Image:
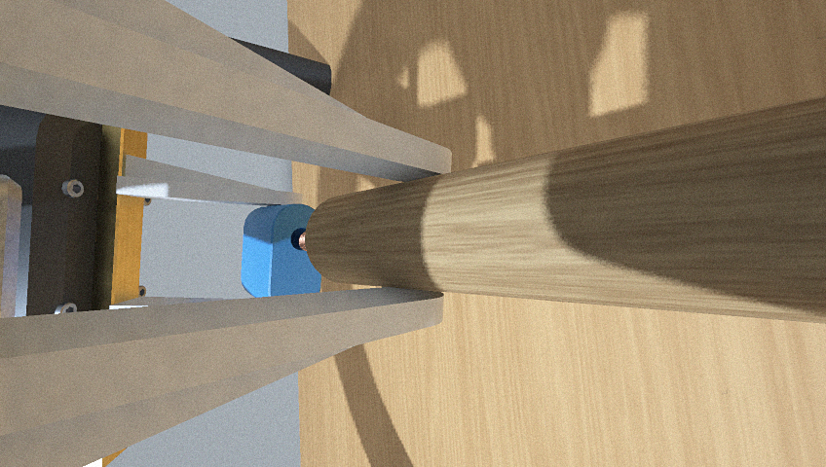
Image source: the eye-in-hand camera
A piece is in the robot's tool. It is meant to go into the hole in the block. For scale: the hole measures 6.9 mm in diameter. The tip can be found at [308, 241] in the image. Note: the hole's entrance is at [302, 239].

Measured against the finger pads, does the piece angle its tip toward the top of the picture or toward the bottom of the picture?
down
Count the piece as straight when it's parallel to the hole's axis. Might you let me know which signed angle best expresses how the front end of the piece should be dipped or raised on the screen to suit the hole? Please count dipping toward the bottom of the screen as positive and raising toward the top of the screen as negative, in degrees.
-5°
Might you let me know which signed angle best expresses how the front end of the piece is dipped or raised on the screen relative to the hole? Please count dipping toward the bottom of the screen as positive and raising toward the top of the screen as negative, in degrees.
+5°
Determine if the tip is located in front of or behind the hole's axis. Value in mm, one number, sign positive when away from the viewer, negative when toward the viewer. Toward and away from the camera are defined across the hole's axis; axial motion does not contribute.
-0.3
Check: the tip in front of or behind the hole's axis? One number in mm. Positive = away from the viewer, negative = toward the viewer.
-0.3
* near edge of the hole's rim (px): [290, 237]
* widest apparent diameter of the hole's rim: 23 px
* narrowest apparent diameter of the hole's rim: 22 px
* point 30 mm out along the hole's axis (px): [352, 244]
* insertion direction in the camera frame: [-0.67, -0.03, 0.74]
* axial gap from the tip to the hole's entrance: 5.5 mm
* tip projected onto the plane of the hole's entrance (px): [301, 240]
